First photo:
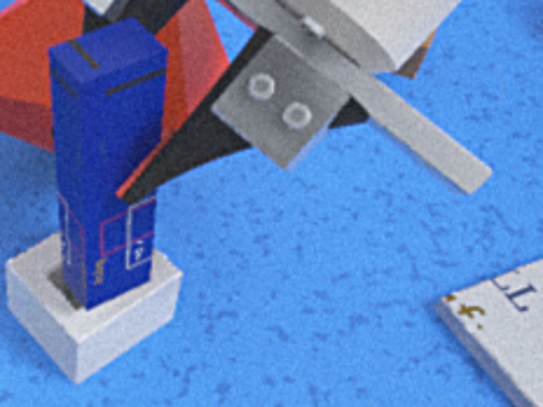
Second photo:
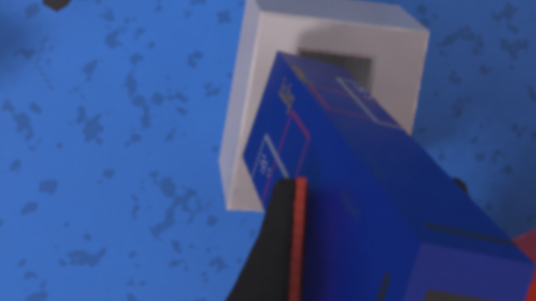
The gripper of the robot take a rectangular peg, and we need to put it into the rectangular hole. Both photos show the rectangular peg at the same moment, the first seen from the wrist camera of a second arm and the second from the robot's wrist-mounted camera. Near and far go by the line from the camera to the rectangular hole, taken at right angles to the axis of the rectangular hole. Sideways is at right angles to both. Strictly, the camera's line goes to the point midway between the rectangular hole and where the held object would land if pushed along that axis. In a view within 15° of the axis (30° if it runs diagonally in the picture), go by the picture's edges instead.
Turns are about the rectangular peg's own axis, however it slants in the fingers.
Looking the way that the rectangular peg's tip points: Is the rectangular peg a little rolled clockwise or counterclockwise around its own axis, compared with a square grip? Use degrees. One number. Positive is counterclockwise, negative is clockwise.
-19.2
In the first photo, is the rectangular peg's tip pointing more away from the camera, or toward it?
Away
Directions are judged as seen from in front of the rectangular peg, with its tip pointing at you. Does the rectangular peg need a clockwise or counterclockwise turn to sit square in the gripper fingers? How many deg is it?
19.2° clockwise
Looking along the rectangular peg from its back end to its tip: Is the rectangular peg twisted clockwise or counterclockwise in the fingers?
Clockwise
